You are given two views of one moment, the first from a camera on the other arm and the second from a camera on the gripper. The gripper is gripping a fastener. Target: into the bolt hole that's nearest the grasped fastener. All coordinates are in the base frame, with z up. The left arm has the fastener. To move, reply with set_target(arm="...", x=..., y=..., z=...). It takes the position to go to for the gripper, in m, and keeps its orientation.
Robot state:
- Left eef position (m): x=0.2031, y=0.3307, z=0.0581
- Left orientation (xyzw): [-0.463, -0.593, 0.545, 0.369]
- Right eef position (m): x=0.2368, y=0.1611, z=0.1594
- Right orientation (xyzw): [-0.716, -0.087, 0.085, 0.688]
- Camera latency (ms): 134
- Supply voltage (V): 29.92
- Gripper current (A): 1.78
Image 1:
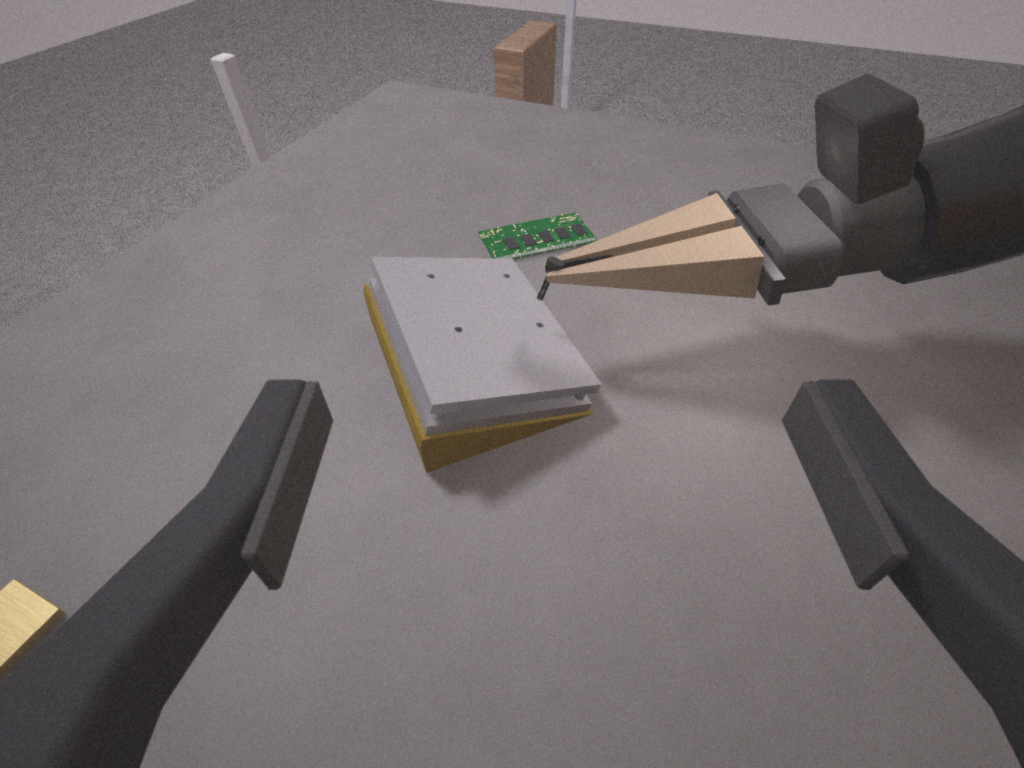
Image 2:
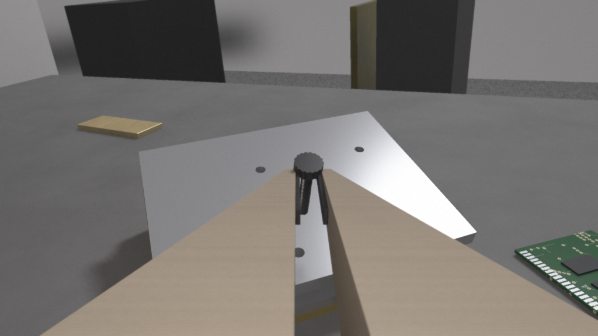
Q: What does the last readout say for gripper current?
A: 1.78 A
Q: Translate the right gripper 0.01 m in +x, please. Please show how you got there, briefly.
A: Now at x=0.2368, y=0.1611, z=0.1594
Move by x=0.0100, y=0.0000, z=0.0000
x: 0.2368 + 0.0100 = 0.2468
y: 0.1611 + 0.0000 = 0.1611
z: 0.1594 + 0.0000 = 0.1594
So: set_target(arm="right", x=0.2468, y=0.1611, z=0.1594)
